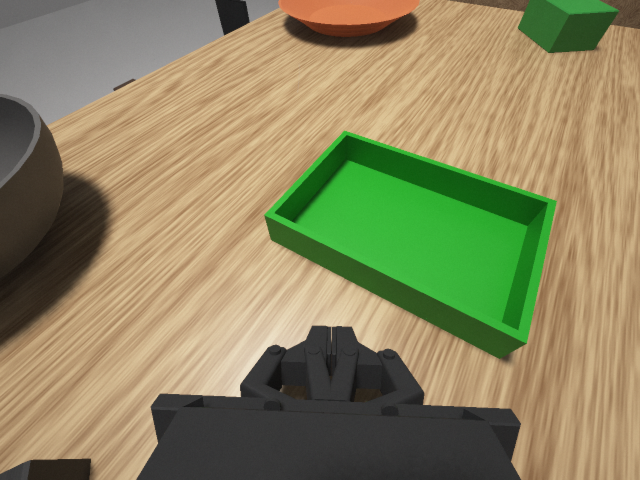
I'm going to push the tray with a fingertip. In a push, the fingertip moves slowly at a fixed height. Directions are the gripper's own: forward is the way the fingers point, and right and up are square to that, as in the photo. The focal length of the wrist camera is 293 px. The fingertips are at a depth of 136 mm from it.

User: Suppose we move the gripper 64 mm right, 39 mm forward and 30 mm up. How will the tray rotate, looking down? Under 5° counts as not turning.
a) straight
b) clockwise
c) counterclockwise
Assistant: c

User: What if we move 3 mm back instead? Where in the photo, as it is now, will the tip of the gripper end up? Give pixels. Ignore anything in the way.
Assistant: (331, 340)
